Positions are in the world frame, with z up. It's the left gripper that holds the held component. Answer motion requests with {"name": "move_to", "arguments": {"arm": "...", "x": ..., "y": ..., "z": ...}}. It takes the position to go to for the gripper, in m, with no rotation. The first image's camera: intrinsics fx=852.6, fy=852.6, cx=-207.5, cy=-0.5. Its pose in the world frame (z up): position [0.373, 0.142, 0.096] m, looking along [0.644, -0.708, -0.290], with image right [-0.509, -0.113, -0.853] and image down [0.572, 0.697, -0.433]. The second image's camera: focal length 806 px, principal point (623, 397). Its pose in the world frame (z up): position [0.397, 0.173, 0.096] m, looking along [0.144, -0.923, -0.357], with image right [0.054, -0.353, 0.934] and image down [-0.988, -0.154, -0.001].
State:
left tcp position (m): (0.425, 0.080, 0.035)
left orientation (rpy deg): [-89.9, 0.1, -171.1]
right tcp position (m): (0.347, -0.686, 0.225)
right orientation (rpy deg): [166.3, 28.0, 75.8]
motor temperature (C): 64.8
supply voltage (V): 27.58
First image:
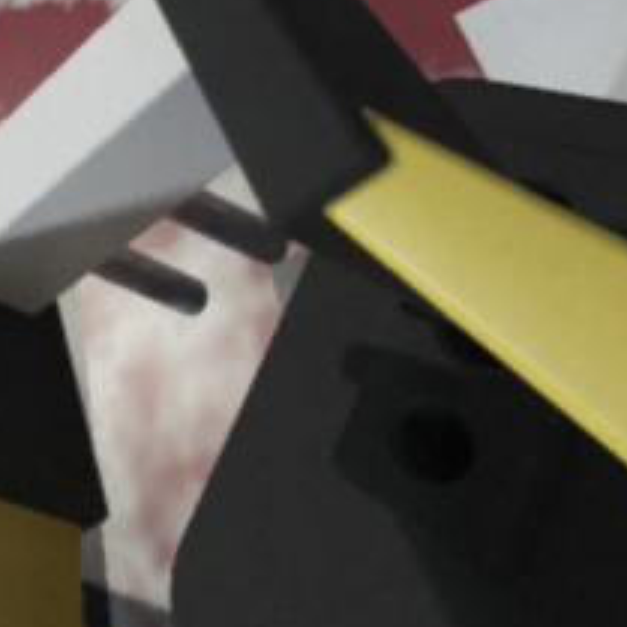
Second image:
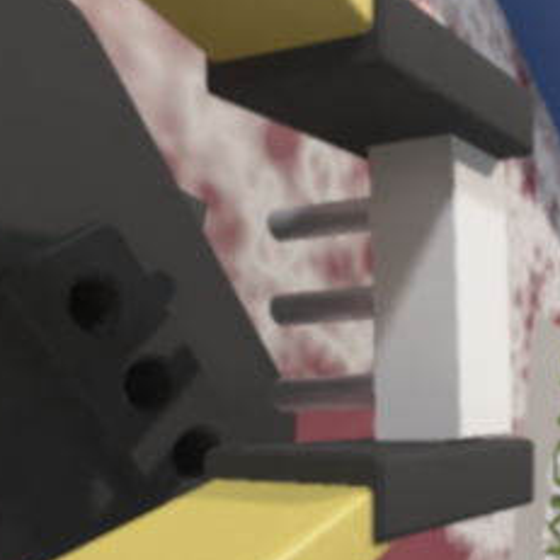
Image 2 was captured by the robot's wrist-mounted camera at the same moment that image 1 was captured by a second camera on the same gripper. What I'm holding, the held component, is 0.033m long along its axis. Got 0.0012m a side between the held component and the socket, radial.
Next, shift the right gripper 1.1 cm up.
{"name": "move_to", "arguments": {"arm": "right", "x": 0.347, "y": -0.686, "z": 0.236}}
